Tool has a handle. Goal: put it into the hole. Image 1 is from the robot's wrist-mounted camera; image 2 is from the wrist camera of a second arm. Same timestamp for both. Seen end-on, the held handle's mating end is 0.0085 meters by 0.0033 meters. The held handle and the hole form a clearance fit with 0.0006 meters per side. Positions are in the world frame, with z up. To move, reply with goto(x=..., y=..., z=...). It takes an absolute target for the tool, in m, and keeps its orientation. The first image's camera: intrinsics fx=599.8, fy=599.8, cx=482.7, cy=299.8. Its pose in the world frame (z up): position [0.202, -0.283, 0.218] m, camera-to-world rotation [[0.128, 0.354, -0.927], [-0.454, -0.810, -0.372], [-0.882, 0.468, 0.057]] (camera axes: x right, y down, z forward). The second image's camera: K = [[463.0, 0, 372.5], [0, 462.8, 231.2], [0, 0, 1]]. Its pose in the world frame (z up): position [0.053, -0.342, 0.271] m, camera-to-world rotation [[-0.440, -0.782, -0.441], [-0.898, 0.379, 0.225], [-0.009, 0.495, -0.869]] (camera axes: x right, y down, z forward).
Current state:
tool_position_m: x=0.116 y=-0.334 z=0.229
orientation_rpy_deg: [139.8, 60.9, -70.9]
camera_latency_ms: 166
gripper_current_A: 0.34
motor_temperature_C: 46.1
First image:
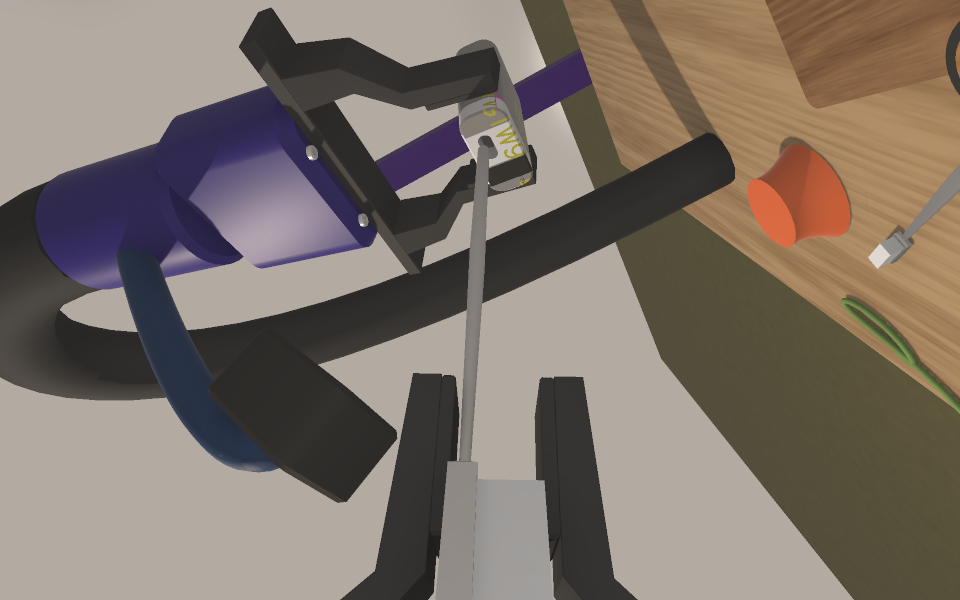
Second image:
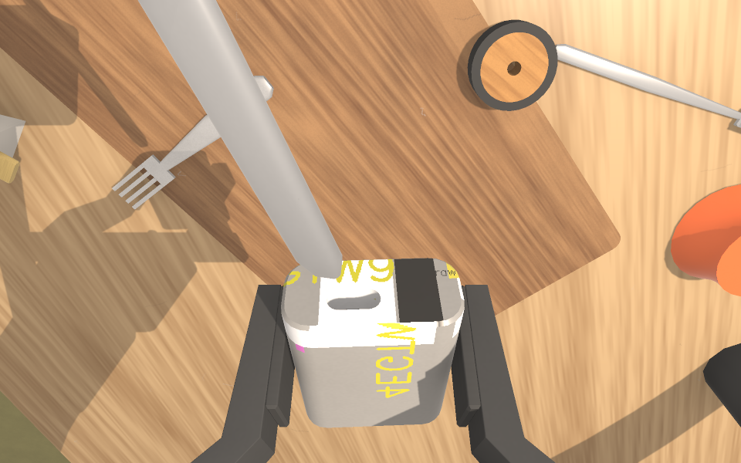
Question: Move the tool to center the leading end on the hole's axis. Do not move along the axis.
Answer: goto(x=0.114, y=-0.338, z=0.228)
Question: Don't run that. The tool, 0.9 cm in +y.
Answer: goto(x=0.116, y=-0.325, z=0.229)
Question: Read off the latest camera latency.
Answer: 166 ms
